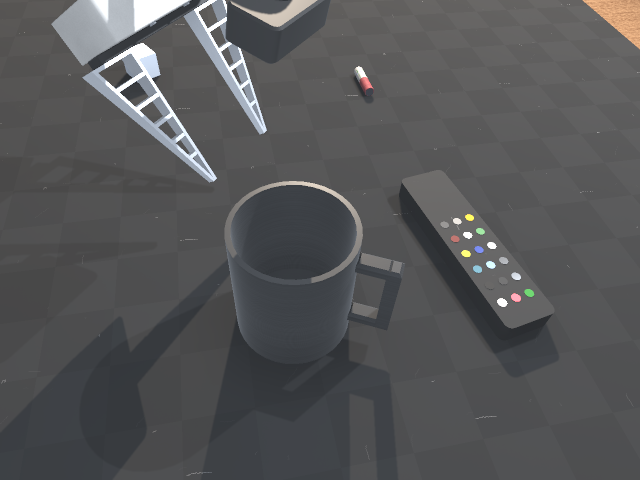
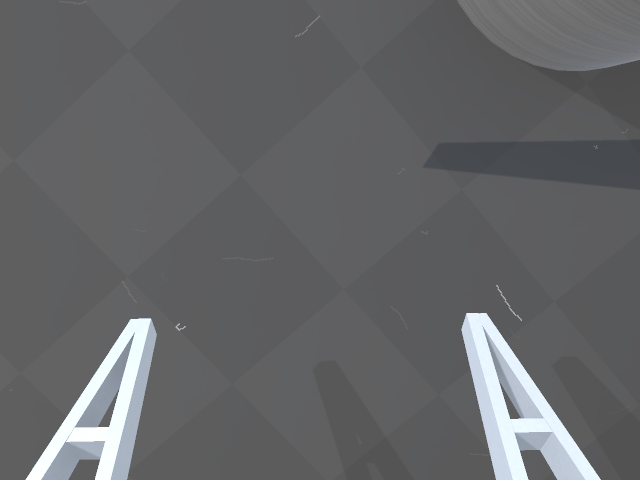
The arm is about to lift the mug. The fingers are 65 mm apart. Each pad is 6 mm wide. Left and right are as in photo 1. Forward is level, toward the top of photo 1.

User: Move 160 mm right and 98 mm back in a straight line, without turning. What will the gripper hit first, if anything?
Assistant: The mug
